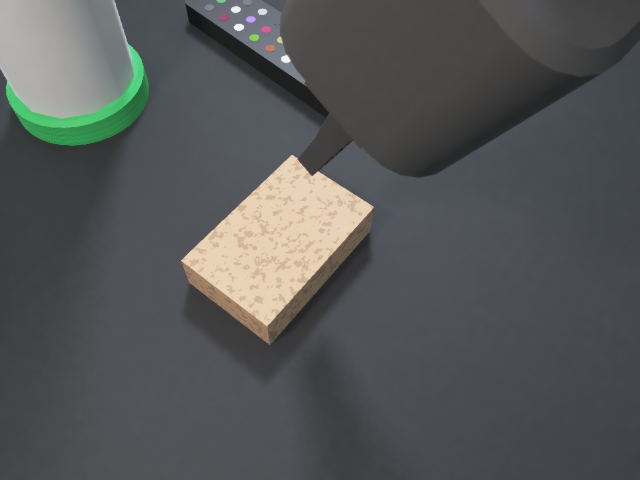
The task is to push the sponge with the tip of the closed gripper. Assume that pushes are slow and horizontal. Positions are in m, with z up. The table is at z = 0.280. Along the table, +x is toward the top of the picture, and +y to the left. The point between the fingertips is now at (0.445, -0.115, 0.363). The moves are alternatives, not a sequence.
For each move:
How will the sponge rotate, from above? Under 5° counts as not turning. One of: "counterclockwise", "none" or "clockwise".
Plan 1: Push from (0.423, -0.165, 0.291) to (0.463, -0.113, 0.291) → counterclockwise
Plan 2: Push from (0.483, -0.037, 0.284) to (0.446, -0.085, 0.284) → none
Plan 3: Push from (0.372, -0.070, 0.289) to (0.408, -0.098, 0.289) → counterclockwise
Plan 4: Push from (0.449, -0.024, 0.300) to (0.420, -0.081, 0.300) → counterclockwise
